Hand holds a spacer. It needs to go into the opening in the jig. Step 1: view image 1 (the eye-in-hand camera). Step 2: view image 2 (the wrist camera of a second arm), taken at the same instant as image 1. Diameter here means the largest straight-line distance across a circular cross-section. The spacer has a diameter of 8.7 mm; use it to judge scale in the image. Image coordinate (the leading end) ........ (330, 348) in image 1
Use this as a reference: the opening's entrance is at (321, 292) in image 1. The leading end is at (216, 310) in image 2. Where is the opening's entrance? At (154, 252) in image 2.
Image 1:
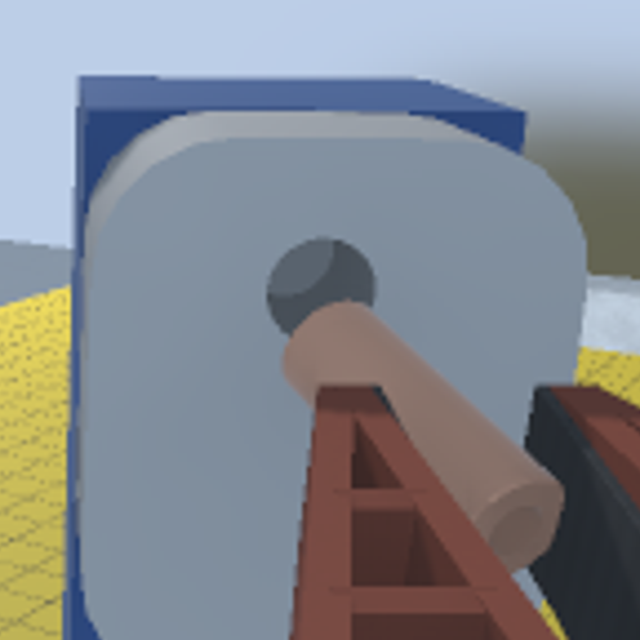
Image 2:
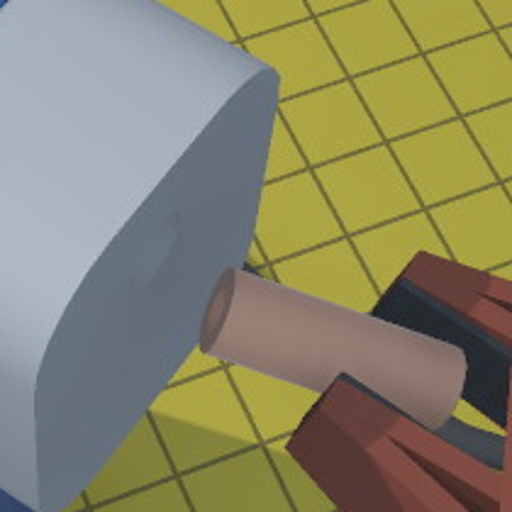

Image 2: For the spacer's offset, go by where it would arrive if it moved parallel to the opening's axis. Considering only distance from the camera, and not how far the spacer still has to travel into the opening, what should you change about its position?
Move it closer to the camera

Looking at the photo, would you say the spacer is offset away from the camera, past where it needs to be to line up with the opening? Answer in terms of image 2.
Yes

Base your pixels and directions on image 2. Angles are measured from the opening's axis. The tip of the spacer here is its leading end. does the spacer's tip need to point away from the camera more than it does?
yes

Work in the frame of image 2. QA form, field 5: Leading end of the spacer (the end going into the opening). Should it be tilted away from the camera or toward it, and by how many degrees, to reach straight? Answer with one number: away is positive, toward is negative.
27.1°

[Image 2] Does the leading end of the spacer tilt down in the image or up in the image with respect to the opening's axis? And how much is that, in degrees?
down, 12.2°

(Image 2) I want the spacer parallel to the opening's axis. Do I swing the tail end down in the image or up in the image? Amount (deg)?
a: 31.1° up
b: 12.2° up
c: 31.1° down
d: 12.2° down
d

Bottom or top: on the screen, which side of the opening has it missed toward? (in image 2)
bottom

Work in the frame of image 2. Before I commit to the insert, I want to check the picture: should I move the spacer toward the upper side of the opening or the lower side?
Move it toward the upper side in the picture.
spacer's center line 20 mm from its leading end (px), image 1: (477, 493)
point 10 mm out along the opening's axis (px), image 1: (342, 318)
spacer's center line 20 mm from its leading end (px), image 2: (405, 375)
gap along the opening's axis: 7 mm
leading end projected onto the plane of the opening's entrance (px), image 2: (152, 269)
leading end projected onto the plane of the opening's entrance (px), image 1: (315, 327)
